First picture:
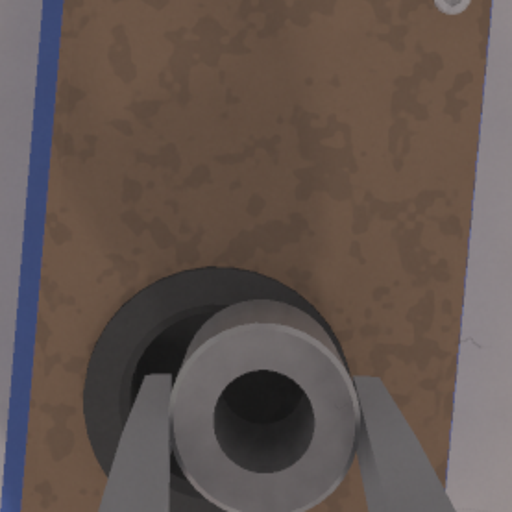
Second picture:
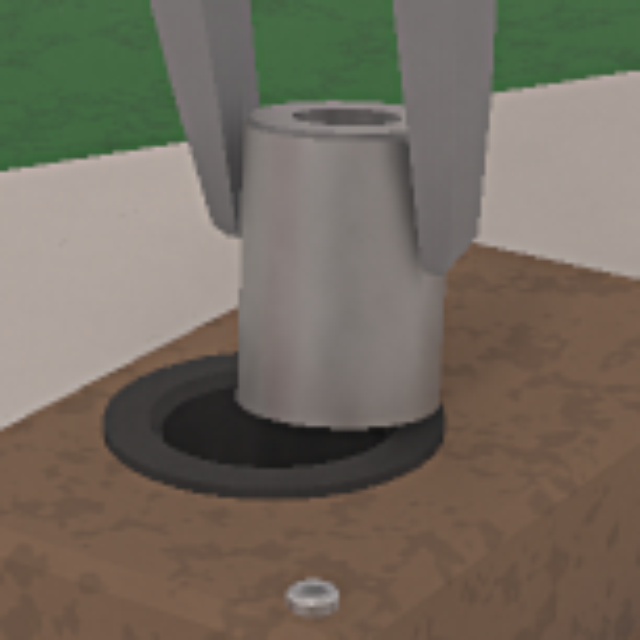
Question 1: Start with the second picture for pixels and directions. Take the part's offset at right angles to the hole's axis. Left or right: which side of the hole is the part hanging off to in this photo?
right

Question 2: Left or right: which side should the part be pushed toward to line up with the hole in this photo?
left

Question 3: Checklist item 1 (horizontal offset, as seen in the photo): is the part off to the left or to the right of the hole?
Right

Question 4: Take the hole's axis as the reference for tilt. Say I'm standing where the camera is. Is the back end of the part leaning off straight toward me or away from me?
Away

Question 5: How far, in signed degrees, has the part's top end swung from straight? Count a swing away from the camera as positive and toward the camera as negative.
+8°

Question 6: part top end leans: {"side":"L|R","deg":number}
{"side":"R","deg":2}

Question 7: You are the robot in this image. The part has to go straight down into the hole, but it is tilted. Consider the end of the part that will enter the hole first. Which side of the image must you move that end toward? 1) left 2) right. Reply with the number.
2

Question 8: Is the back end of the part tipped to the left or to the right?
right
